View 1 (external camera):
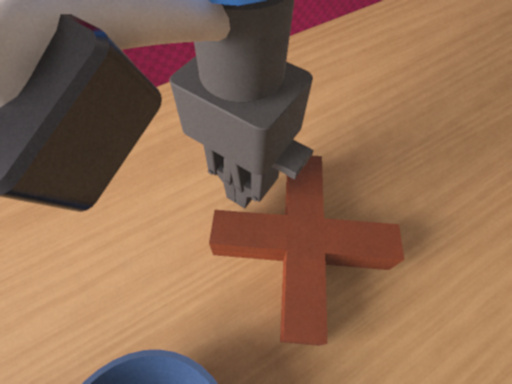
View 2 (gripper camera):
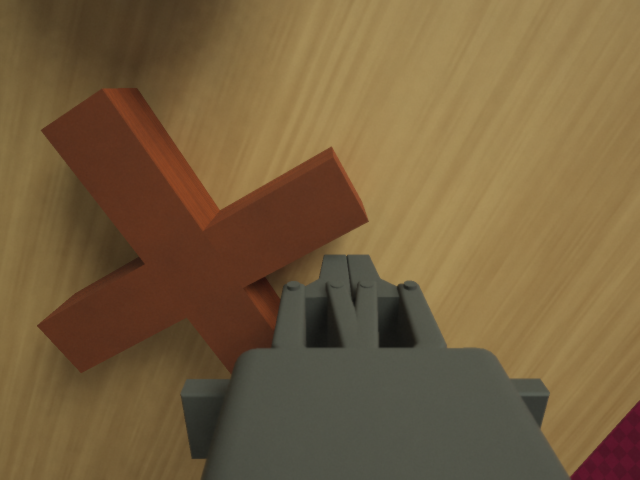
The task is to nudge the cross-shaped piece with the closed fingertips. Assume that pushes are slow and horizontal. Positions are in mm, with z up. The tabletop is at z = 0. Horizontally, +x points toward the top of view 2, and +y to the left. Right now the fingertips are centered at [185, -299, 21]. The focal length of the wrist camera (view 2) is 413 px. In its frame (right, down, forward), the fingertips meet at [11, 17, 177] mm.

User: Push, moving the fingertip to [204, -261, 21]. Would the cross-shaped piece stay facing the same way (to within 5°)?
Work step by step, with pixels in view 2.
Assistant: The push goes from [346, 279] to [255, 237].
In view 2, it goes mostly left.
The center of mass is at [204, 261]. Projected to the push's height, it's at [199, 268].
The push's line passes above the center of mass.
Pushing left, above the center of mass, turns it counterclockwise.
Answer: No

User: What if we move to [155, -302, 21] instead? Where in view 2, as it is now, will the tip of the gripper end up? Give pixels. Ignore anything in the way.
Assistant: [351, 337]
